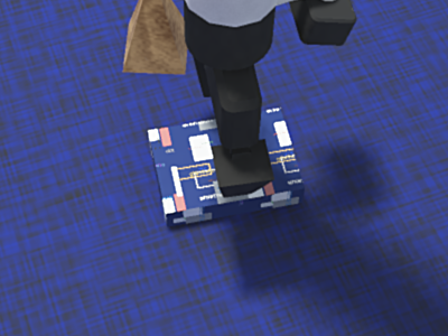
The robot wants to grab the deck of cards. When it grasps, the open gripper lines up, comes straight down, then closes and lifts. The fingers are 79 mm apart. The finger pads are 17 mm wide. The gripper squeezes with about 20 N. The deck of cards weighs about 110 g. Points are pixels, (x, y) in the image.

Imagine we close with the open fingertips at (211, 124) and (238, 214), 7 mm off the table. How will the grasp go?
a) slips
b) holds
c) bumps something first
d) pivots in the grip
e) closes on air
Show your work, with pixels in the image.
Way in: clear.
The fingers overlap it by 13 mm from their tips.
Width at the pads: 70 mm
Once gripped, the pads press on it head-on.
Weight: about 110 g
Center of mass: (224, 166), 0 mm horizontally from the middle of where it's gripped
The pads can hold that.
Answer: b
